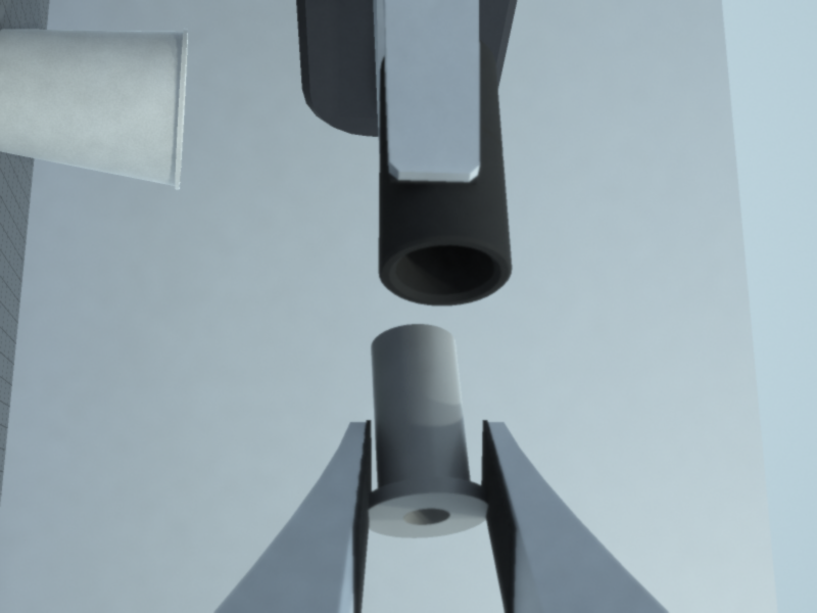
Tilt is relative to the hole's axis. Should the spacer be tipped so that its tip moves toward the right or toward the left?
Its tip should move toward the right.
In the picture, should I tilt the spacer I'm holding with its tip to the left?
No
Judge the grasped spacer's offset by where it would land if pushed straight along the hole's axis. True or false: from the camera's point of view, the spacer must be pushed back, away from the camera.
False
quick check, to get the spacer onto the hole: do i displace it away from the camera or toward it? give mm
toward the camera, 16.6 mm
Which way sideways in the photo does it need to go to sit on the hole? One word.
right
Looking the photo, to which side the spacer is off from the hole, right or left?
Left
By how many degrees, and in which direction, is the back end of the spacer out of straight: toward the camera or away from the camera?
4°, toward the camera
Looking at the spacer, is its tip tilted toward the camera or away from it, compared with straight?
away
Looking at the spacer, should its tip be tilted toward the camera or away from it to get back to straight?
toward
